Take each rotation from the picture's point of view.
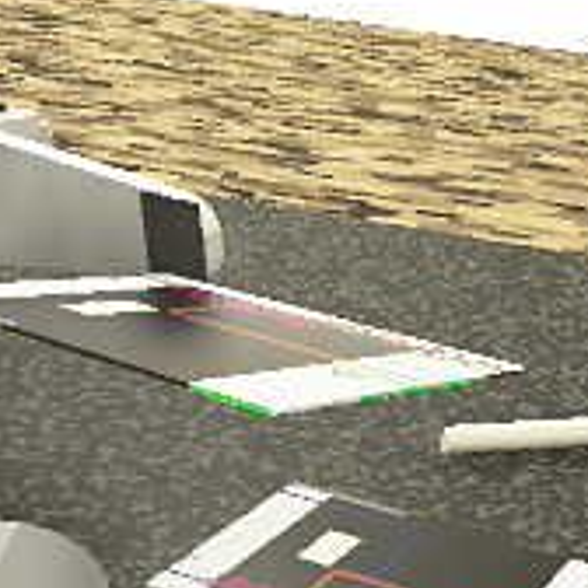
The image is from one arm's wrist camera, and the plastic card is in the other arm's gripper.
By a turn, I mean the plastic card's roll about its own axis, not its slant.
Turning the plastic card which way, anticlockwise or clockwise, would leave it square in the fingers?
anticlockwise
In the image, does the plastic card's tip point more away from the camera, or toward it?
toward
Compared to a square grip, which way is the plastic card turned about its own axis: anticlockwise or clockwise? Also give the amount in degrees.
clockwise, 9 degrees
